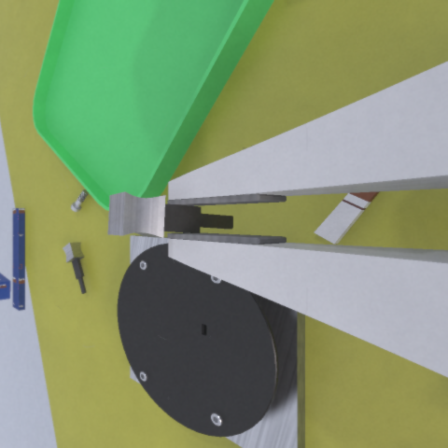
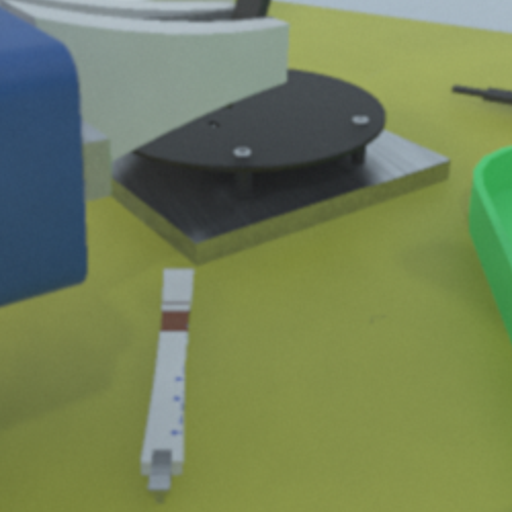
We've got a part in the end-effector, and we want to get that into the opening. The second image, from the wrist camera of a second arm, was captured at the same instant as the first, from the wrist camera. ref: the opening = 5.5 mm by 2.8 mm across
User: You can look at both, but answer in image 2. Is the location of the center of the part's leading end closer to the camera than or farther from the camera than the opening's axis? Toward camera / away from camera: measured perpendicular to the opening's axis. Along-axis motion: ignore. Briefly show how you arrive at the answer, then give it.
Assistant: Image 2: tip at (222, 104), opening at (214, 124)
Image 1: tip at (231, 222), opening at (204, 329)
Let g be the gap along the axis, d the offset away from image 2's camera, and s the offset to the right in image 2
s ≈ 2.6 mm
In image 2 it looks 4.8 mm out along the axis: 0.93 g + 0.37 d = 4.8
In image 1 it looks -31.8 mm across the axis (down is positive): 0.47 d - 0.88 s = -31.8
Solving: g = 30.1 mm, d = -62.8 mm
Answer: closer
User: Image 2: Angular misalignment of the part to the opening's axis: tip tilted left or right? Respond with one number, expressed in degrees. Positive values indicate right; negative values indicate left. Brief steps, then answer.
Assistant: Tip at (222, 104)
20 mm back along its center line: (245, 27)
If it were straight, that would be at (221, 26)
The difference has a component of 23.9 px right
At about 4.13 px/mm, that's 23.9 / 4.13 = 5.8 mm
Its back end leans asin(5.8 / 20) = 17° that way, so its tip points left
Answer: -17
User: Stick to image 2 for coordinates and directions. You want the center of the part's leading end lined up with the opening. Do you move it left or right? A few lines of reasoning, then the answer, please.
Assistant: Tip at (222, 104), opening at (214, 124)
Gap along the axis ≈ 29.7 mm
Pushed straight in, it lands at (224, 210)
Its miss has a component of 8.7 px right
Scale that way ≈ 3.36 px/mm
Offset = 8.7 / 3.36 = 2.6 mm
Answer: left
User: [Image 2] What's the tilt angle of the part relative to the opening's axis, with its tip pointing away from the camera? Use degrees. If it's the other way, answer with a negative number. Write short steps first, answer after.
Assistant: If it were straight, the part would be seen about 70° from end-on
It's seen about 77° from end-on
Its back end leans 77 - 70 = 7° farther from the camera, so its tip points closer to the camera
Answer: -7
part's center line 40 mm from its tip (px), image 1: (130, 215)
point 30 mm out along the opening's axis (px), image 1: (162, 341)
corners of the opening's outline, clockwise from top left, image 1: (201, 323), (206, 325), (206, 336), (201, 334)
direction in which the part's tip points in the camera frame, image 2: [-0.28, 0.92, 0.28]
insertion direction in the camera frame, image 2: [0.00, 0.91, 0.41]
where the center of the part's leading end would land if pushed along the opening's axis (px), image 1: (272, 222)
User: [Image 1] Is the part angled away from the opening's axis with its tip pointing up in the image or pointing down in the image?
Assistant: down
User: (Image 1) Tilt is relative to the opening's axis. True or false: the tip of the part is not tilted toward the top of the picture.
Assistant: True
